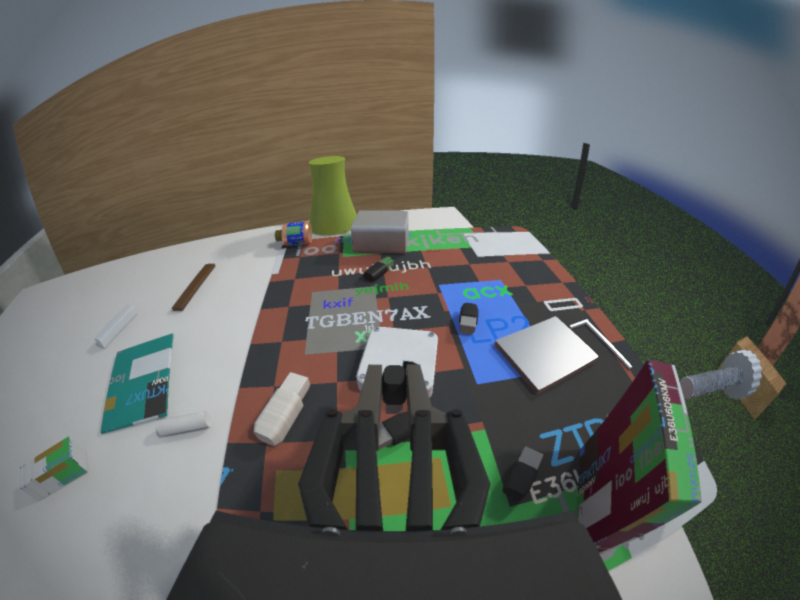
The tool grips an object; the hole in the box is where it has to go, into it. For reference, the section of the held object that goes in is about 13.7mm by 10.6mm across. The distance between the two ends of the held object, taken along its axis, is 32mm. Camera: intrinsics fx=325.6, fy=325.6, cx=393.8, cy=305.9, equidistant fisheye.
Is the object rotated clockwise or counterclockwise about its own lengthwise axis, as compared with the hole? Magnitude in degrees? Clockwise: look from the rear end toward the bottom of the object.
9° counterclockwise
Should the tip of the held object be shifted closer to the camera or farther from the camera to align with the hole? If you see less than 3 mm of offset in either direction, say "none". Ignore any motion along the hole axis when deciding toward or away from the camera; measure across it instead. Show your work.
Bottom at [394, 405], hole at [409, 368]
Gap along the axis ≈ 10.9 mm
Pushed straight in, it lands at [394, 414]
Its miss has a component of 45.8 px closer to the camera
Scale that way ≈ 1.13 px/mm
Offset = 45.8 / 1.13 = 40.5 mm
Final answer: farther
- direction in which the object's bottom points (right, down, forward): [0.00, 0.78, 0.63]
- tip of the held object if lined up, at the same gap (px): [409, 358]
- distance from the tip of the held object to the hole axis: 42.1 mm
